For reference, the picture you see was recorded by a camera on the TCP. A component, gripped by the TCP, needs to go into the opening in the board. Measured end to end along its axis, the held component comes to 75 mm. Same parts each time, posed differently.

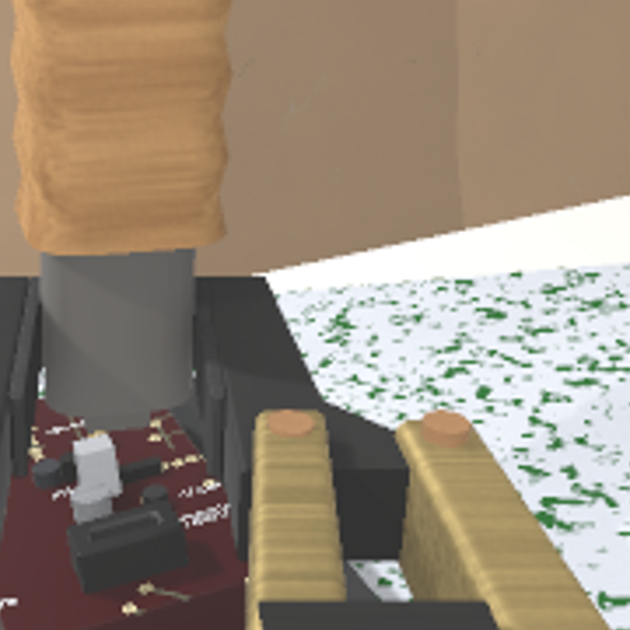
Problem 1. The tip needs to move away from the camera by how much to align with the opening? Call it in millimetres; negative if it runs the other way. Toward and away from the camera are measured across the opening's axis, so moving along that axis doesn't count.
2
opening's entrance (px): (123, 525)
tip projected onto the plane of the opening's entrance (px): (134, 533)
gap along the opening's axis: 17 mm

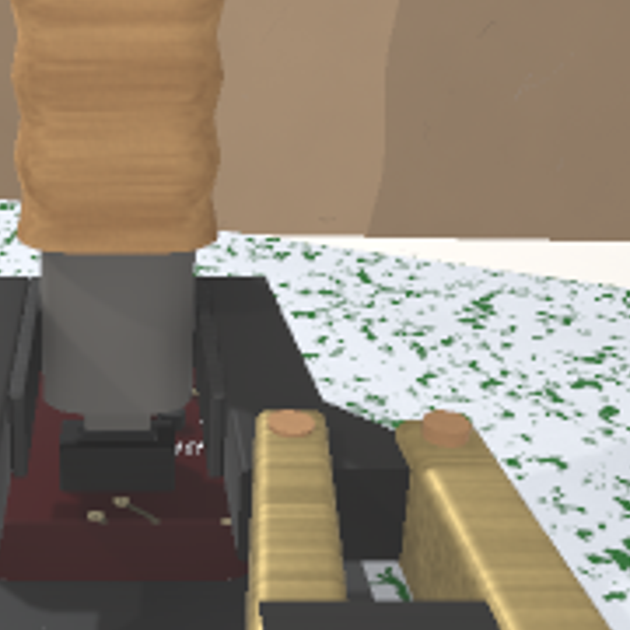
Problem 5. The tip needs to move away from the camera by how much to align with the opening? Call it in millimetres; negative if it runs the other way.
0
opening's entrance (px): (117, 433)
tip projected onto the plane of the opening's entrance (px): (117, 433)
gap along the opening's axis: 1 mm

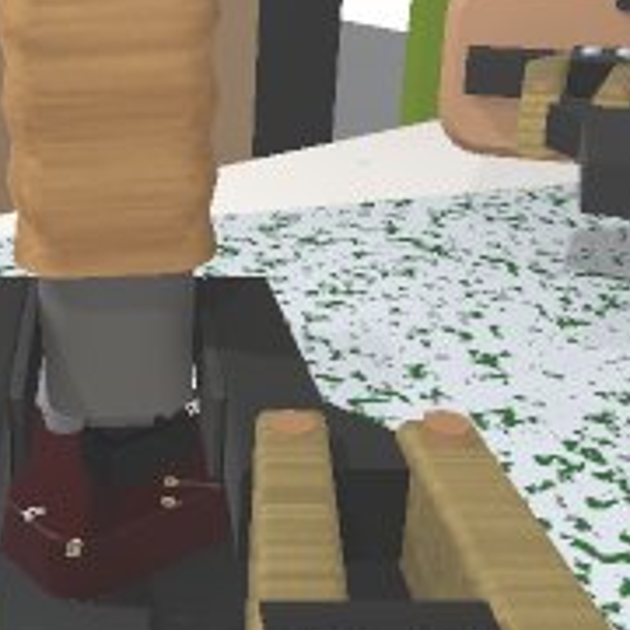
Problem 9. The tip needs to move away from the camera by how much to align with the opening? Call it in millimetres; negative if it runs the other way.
2
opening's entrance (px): (139, 423)
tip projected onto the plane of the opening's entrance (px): (120, 431)
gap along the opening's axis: 1 mm

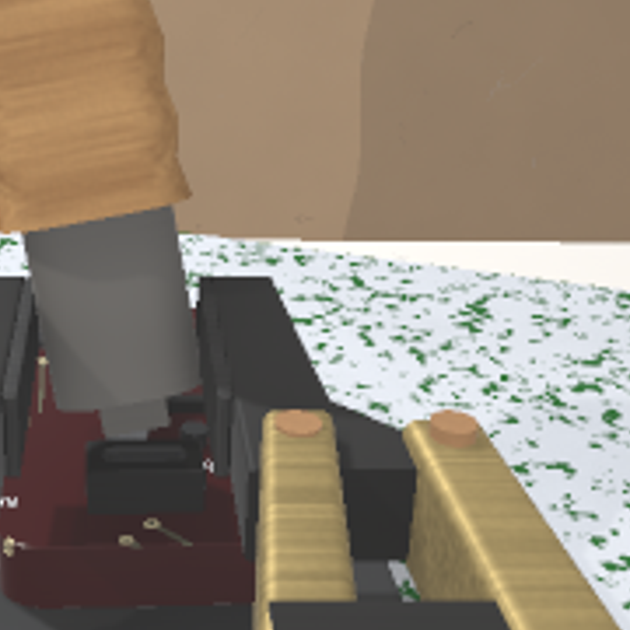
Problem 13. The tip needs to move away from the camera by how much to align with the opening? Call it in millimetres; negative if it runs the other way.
-1
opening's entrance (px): (144, 453)
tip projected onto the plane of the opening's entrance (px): (137, 449)
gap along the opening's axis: 3 mm

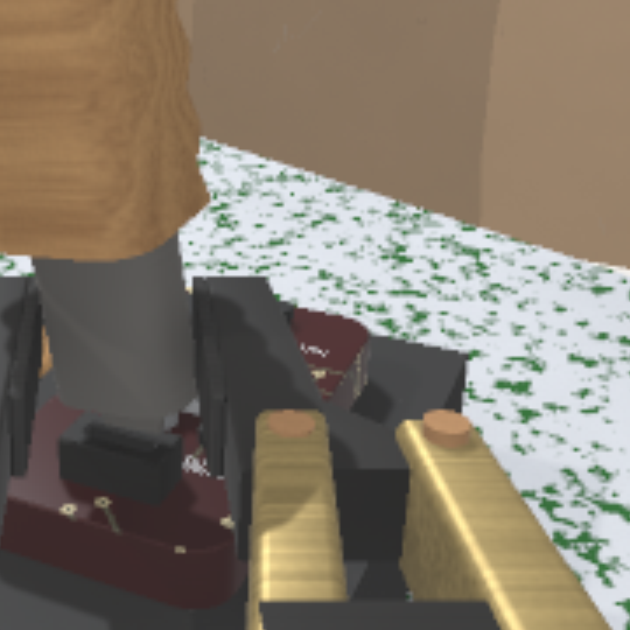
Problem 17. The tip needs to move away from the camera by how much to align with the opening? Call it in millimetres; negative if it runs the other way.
1
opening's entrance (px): (120, 436)
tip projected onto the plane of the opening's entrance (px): (134, 439)
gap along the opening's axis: 2 mm

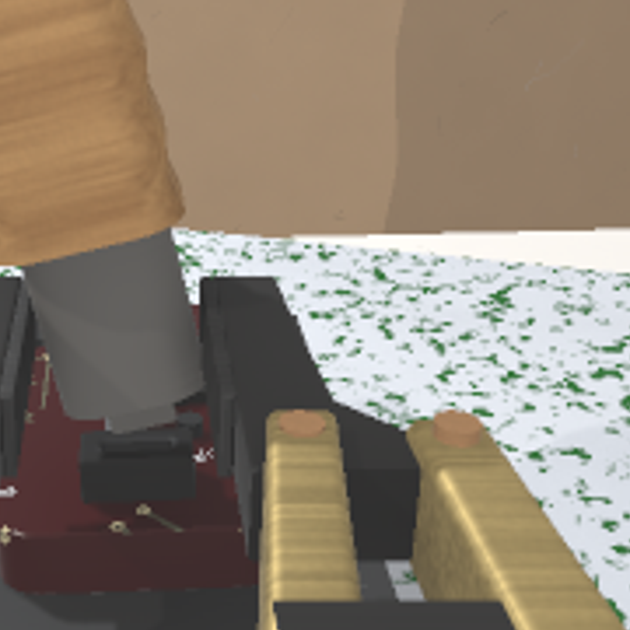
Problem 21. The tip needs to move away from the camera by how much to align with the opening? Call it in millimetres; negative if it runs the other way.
1
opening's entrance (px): (136, 443)
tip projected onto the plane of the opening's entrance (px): (146, 447)
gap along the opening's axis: 3 mm

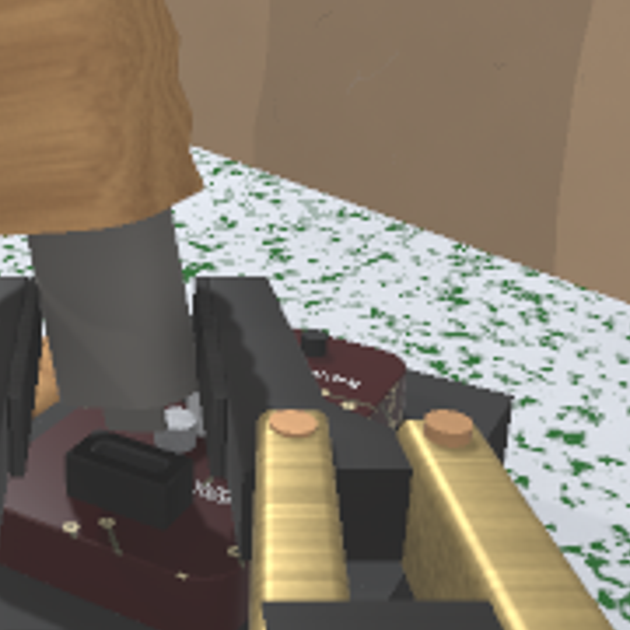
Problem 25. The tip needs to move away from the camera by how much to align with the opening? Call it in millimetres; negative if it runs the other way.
-2
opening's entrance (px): (129, 455)
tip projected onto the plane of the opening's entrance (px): (137, 446)
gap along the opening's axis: 3 mm

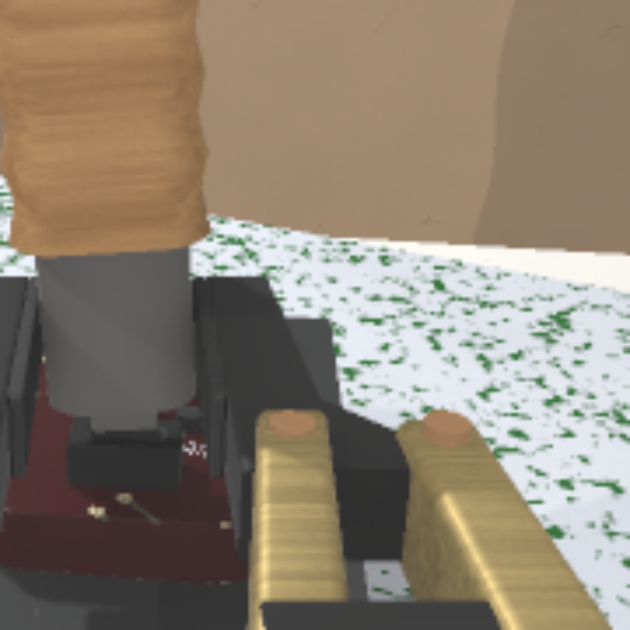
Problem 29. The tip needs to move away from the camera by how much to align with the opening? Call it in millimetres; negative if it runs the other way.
2
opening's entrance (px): (126, 431)
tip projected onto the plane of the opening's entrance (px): (124, 439)
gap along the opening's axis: 2 mm
